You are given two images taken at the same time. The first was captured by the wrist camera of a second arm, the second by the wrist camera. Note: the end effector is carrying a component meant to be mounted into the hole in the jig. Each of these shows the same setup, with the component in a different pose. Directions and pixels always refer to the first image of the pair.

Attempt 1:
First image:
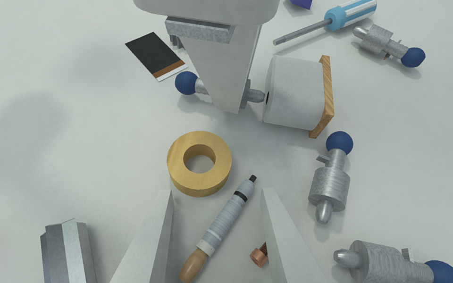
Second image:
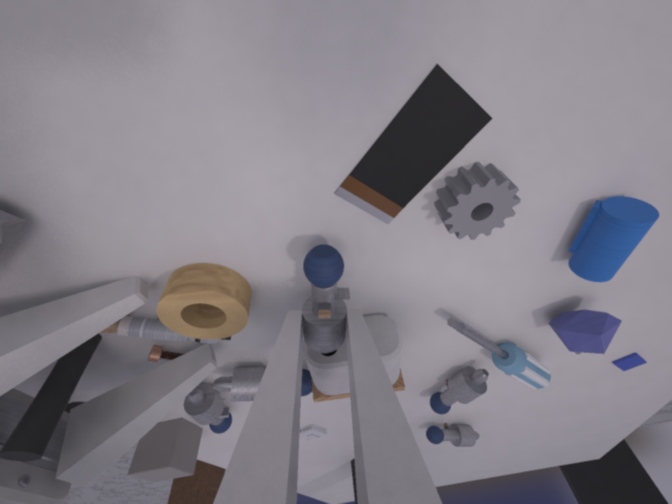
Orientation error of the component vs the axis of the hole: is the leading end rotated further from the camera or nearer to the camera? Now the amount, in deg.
Nearer, 9°
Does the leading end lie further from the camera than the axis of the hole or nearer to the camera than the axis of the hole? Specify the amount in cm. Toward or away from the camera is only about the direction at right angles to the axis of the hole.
Nearer, 0.3 cm

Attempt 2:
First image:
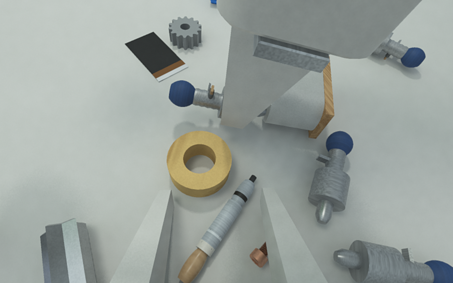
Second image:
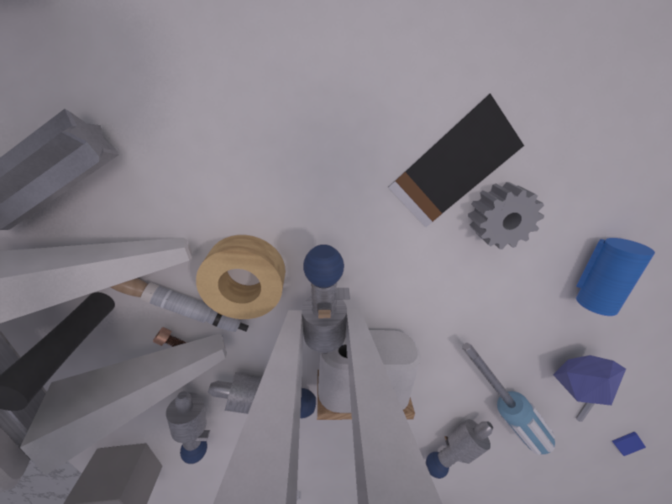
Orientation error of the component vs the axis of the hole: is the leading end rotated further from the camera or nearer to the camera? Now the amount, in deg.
Further, 8°
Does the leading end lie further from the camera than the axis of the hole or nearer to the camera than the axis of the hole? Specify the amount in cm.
Nearer, 0.7 cm

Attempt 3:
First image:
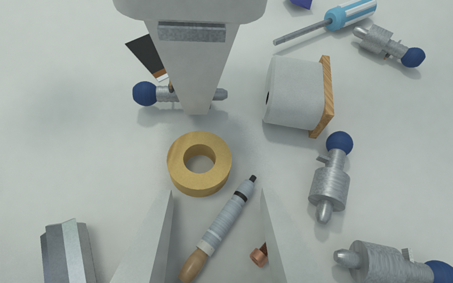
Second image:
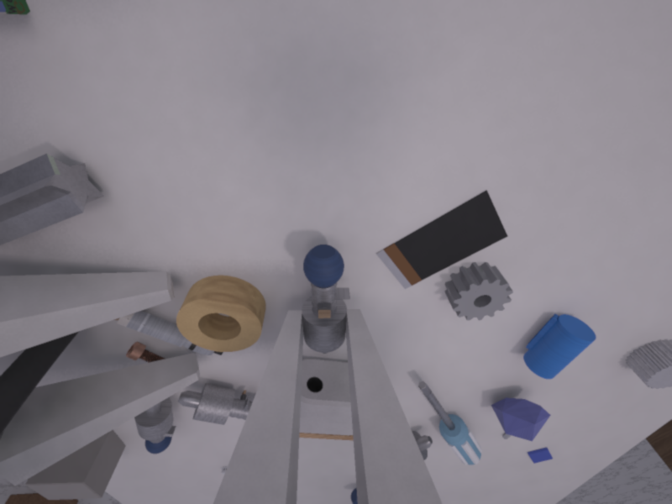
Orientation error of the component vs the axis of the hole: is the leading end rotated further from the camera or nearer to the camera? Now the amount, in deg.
Further, 8°
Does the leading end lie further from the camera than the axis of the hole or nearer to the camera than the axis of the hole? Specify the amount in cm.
Further, 0.3 cm

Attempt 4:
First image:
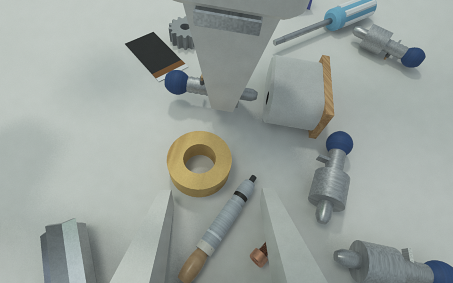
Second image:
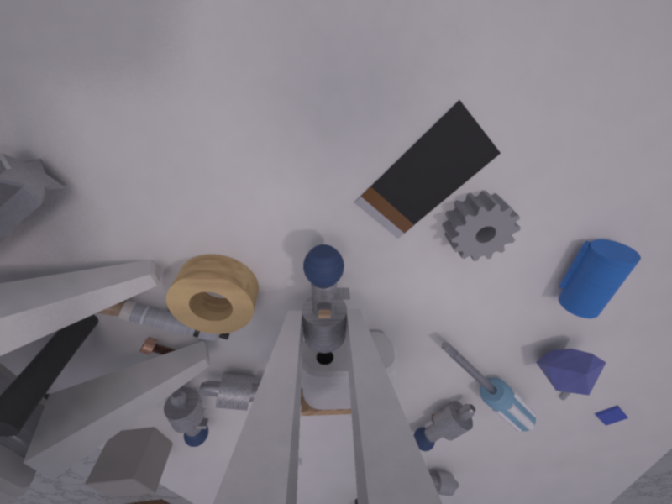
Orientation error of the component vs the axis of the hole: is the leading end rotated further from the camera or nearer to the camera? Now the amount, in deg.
0°
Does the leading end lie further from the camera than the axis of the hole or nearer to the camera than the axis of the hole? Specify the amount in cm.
0.0 cm

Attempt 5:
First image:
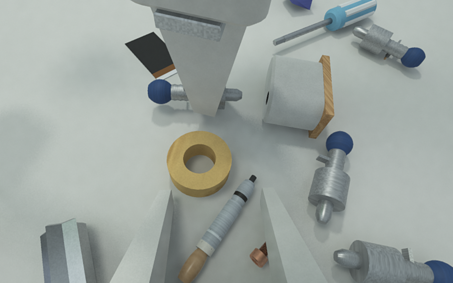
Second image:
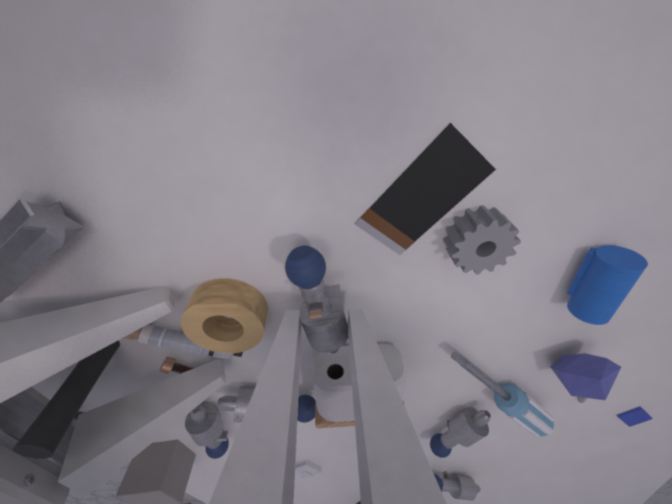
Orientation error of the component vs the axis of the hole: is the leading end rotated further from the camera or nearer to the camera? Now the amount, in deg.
Further, 5°
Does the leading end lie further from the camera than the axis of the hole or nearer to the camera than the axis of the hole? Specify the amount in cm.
Further, 0.1 cm

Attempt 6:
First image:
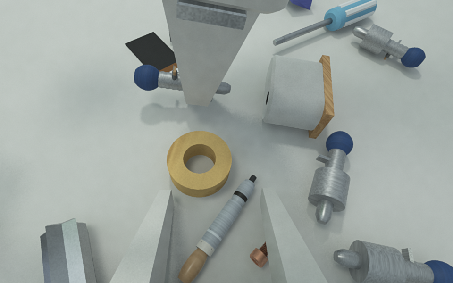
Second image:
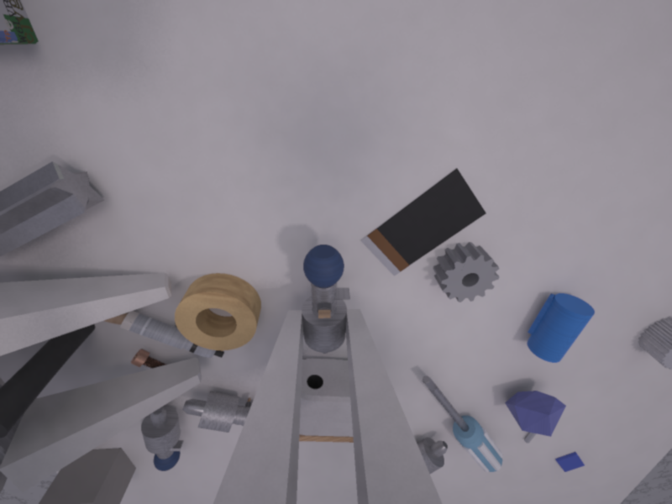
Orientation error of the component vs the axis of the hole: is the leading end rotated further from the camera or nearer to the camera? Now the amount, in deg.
Further, 9°
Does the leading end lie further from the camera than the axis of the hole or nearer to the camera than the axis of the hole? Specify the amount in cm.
Further, 0.2 cm
